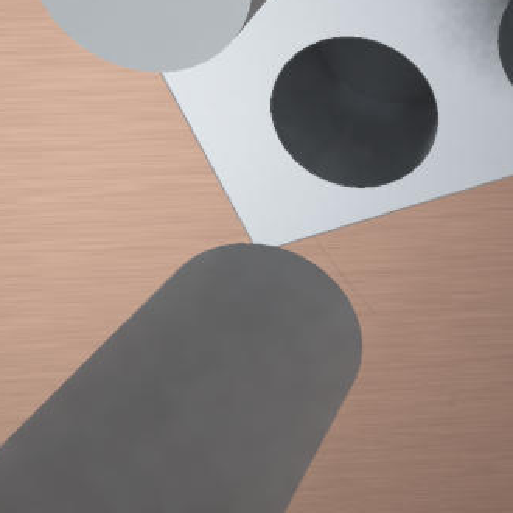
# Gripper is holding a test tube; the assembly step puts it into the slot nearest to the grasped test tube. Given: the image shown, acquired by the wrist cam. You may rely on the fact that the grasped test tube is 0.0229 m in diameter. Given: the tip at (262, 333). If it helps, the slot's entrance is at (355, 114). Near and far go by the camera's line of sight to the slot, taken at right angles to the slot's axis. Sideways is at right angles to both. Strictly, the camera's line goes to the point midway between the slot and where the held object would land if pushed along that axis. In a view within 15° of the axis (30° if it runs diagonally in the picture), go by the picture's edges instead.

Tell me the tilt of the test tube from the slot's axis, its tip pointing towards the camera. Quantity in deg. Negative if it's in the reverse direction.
-4.1
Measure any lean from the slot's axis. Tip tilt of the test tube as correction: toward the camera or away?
As correction, the tip should be tilted 4.1° toward the camera.
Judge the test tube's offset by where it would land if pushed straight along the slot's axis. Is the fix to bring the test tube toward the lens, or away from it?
Toward the lens, 3.3 mm.
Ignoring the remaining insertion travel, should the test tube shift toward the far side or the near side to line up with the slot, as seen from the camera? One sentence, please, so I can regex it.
It should shift toward the near side.
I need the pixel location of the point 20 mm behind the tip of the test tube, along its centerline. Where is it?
(187, 435)
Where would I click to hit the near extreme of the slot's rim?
(386, 45)
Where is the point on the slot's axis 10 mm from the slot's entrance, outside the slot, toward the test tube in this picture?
(342, 142)
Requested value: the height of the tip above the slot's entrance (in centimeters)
5.28
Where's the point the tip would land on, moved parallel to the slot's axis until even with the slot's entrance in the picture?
(352, 134)
